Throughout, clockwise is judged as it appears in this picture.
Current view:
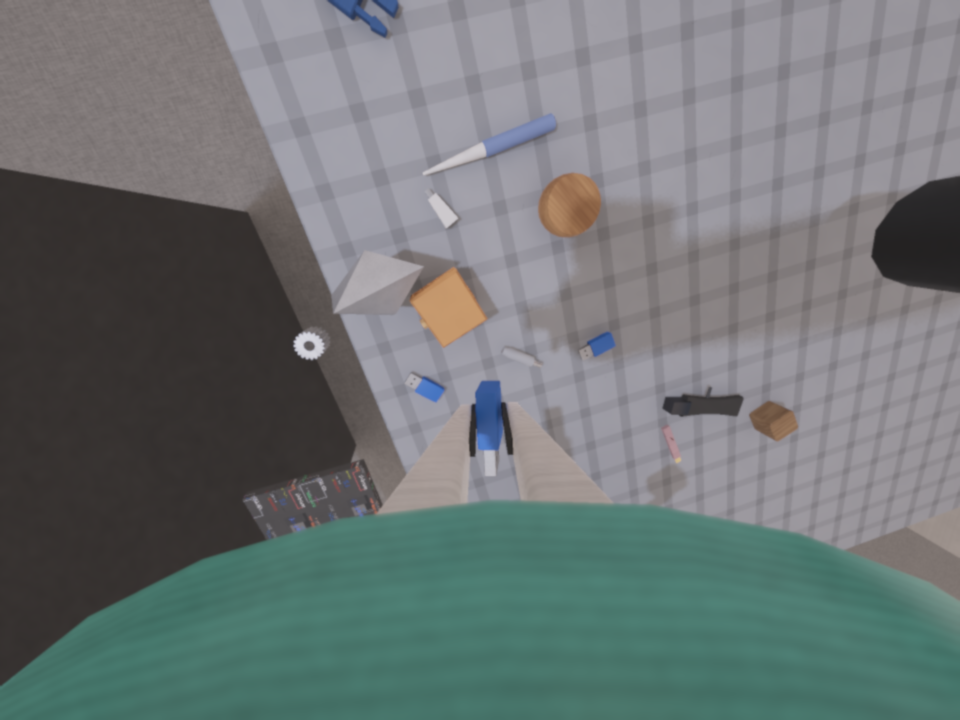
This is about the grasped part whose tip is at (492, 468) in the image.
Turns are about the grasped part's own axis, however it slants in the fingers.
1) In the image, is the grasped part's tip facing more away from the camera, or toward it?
away

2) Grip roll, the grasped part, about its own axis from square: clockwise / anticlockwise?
clockwise

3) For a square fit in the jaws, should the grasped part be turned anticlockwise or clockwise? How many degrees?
anticlockwise, 9.2°
